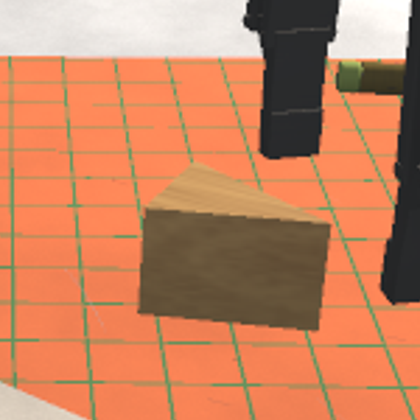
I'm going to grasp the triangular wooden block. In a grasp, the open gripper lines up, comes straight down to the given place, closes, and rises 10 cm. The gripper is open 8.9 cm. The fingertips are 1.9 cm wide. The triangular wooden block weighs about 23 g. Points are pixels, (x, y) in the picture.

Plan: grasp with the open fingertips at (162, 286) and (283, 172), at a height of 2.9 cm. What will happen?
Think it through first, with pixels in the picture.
Way in: clear.
The fingers overlap it by 0.9 cm from their tips.
Width at the pads: 2.9 cm
Once gripped, the pads press on it about 20° from head-on.
Weight: about 23 g
Center of mass: (217, 250), 0.2 cm horizontally from the middle of where it's gripped
The pads can hold that.
Answer: It's held firmly, and lifts cleanly.
